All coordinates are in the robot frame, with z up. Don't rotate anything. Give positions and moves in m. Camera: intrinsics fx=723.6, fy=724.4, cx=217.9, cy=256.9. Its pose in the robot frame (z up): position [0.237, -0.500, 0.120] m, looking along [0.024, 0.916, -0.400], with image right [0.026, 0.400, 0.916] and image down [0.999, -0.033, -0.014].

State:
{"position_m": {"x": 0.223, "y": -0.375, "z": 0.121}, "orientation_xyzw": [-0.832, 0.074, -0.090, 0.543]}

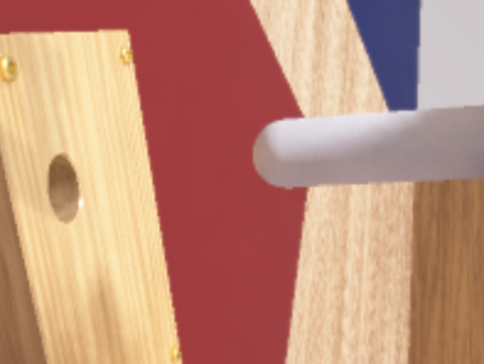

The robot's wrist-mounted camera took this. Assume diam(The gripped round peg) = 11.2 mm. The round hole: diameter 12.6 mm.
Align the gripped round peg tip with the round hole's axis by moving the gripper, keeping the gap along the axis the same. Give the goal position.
{"x": 0.225, "y": -0.373, "z": 0.121}
